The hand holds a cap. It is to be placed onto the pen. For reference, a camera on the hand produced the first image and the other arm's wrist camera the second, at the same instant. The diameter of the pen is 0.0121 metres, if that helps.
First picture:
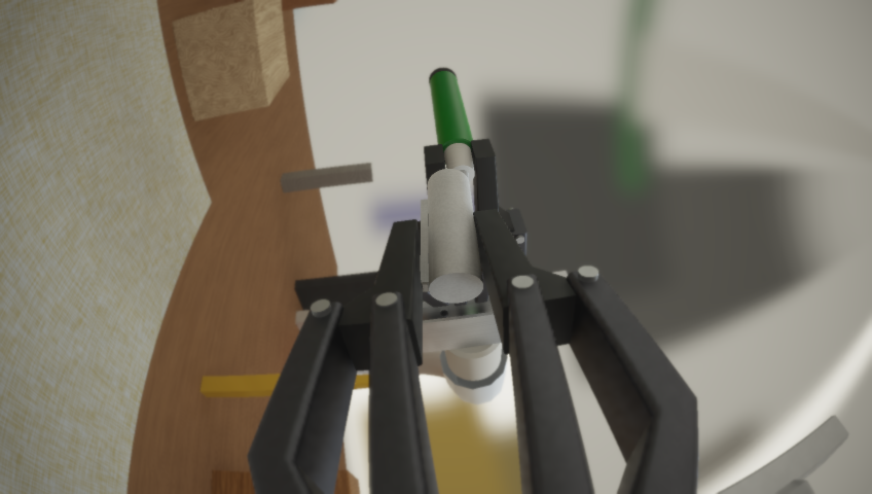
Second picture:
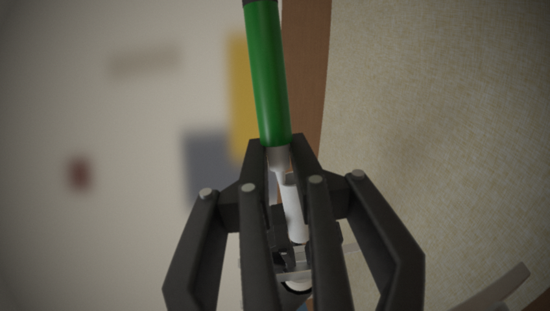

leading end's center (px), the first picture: (448, 184)
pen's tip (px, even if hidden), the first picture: (464, 191)
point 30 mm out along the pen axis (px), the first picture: (476, 253)
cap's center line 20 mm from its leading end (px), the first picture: (451, 222)
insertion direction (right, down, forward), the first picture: [-0.10, -0.79, 0.60]
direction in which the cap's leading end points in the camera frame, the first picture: [-0.05, -0.75, 0.67]
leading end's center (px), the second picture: (292, 178)
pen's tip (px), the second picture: (281, 183)
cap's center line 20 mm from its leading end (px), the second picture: (296, 205)
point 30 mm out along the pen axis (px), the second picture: (287, 225)
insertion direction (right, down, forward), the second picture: [-0.11, -0.93, -0.35]
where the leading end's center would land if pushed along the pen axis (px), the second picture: (292, 177)
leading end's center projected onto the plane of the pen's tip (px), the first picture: (448, 183)
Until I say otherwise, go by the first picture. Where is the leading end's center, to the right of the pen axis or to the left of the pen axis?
left
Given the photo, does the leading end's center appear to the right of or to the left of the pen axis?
left
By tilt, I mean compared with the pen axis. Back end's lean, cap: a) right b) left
b
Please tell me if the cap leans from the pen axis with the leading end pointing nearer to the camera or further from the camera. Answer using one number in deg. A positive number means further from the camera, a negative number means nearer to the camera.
+4.7
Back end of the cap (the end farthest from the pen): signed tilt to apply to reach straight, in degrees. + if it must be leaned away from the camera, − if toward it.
4.7°
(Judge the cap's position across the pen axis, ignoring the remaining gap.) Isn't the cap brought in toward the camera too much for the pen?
Yes
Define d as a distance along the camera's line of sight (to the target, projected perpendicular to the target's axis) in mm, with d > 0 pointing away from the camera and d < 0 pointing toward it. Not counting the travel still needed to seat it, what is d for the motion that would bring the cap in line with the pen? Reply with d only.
5.9
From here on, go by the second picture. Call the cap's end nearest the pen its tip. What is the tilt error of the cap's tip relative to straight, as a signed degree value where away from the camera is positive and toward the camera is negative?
-4.6°
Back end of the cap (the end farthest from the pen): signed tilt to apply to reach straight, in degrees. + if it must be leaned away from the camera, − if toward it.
-4.6°
